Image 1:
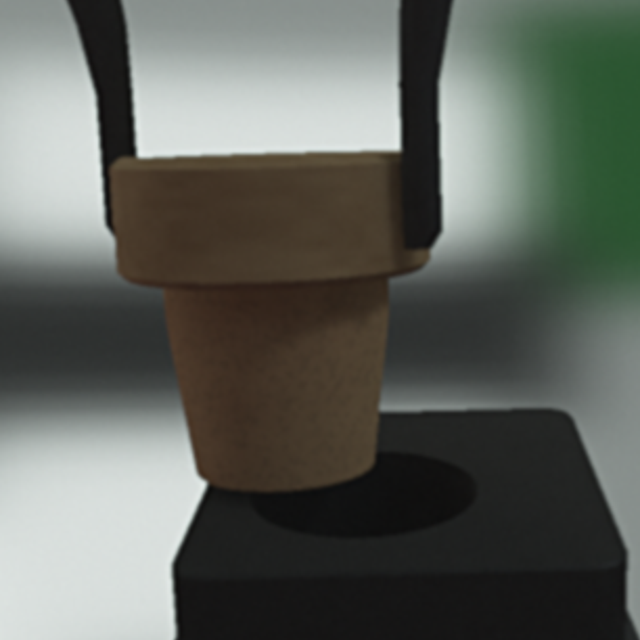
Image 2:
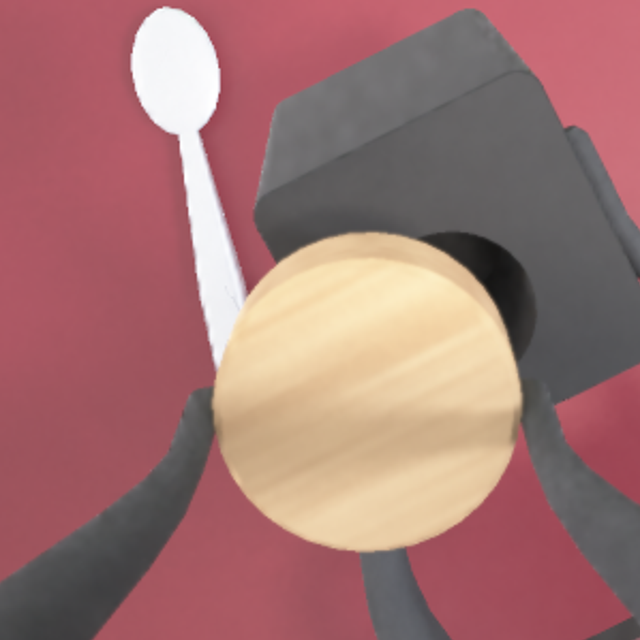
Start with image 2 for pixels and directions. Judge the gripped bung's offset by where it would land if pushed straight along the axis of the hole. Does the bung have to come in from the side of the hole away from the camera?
No
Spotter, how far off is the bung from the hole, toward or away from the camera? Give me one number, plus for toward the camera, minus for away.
+3.4 mm
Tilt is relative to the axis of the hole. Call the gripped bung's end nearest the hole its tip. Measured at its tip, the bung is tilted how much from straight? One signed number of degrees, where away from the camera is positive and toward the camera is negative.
+4°
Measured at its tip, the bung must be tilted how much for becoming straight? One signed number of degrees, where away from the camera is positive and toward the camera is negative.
-4°
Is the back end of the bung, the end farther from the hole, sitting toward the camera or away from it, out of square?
Toward the camera
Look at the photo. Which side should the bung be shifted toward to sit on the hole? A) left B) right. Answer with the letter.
B
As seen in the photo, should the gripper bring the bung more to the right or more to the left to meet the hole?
It should bring it more to the right.
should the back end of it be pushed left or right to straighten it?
right
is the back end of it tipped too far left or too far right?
left
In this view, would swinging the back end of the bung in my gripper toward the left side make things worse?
Yes
